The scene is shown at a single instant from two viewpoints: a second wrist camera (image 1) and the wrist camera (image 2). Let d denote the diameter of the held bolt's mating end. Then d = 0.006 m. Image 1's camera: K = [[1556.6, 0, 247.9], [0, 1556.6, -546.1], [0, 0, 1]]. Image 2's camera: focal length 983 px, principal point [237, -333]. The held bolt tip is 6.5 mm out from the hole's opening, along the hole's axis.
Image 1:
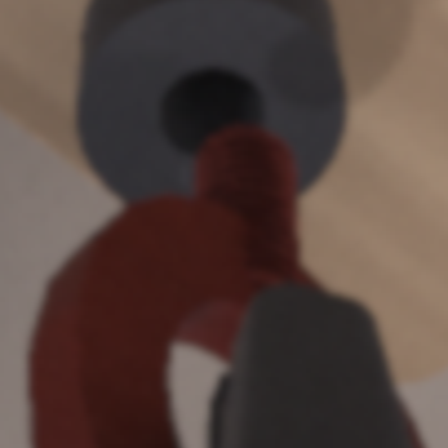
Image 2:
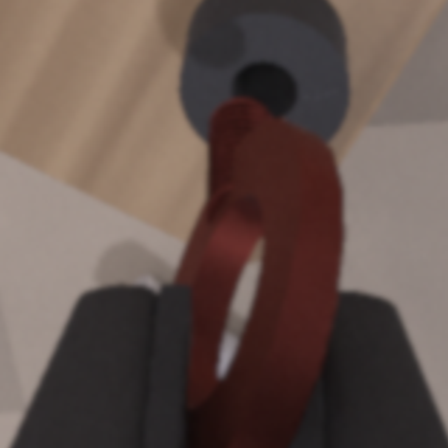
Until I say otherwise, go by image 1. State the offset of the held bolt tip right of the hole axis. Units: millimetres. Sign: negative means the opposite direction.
1.8
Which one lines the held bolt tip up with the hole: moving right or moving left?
Left
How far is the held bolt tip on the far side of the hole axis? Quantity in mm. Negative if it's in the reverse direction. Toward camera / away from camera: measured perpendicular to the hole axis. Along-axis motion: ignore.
-1.4
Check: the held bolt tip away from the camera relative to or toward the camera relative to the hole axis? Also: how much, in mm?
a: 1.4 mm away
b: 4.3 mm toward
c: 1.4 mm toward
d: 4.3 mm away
c
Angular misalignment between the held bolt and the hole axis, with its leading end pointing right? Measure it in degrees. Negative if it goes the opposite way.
2
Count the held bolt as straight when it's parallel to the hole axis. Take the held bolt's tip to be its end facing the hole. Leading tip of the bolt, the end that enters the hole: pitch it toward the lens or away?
Away
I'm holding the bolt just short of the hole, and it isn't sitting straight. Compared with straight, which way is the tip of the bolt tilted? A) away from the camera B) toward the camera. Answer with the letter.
B
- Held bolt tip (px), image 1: [245, 165]
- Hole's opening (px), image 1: [212, 113]
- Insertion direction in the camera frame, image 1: [-0.05, -0.26, 0.97]
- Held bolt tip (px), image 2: [240, 124]
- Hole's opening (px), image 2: [264, 91]
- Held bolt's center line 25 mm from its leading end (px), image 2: [240, 380]
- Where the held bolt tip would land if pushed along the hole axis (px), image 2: [244, 79]
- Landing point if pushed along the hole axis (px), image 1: [240, 91]
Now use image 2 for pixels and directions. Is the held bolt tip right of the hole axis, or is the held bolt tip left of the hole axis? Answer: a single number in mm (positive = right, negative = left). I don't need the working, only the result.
-2.0
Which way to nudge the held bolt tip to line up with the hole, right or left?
Right
